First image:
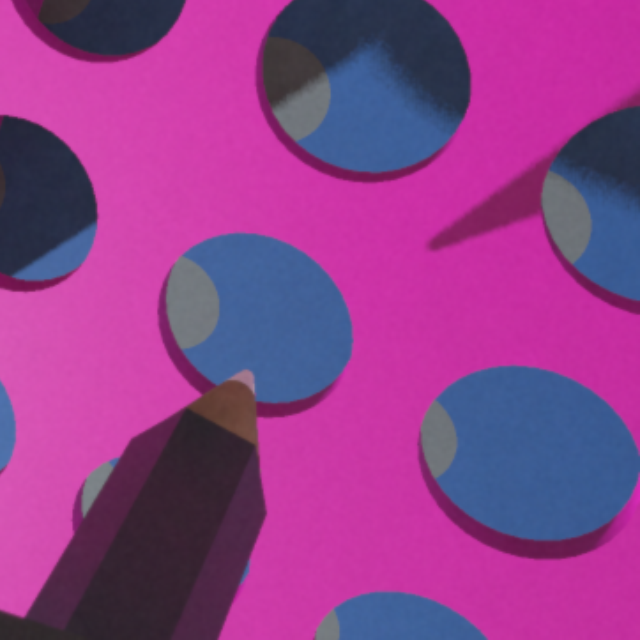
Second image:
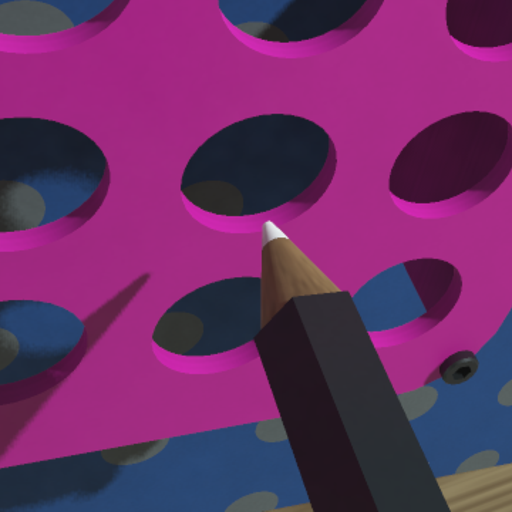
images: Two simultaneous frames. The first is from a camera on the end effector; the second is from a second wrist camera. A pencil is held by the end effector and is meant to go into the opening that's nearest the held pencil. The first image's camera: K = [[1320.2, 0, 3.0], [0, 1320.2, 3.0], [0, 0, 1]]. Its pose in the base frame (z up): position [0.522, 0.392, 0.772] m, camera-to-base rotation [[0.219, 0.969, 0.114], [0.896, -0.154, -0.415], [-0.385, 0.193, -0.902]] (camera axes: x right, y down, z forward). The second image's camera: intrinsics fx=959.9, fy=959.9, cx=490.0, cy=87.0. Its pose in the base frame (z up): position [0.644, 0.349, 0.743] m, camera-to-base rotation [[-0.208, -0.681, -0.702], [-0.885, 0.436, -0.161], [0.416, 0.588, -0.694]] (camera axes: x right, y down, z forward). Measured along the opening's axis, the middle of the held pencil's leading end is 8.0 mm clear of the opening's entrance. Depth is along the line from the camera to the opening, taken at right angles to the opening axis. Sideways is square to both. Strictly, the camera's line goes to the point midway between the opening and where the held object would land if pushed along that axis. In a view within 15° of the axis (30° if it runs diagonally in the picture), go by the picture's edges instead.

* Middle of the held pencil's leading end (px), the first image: (246, 375)
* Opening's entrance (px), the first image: (252, 326)
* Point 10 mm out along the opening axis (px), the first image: (226, 377)
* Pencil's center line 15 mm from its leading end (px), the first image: (197, 475)
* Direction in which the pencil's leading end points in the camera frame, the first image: [0.40, -0.23, 0.89]
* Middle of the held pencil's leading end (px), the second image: (267, 225)
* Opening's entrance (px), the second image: (261, 175)
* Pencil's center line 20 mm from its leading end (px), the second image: (327, 371)
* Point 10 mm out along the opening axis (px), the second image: (285, 238)
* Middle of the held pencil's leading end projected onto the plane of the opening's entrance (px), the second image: (249, 175)
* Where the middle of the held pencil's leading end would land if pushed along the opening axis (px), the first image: (266, 335)

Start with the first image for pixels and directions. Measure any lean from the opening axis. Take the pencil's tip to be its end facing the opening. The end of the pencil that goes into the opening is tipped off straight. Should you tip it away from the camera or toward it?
away

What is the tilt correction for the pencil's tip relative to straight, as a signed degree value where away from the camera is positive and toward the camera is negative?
+3°
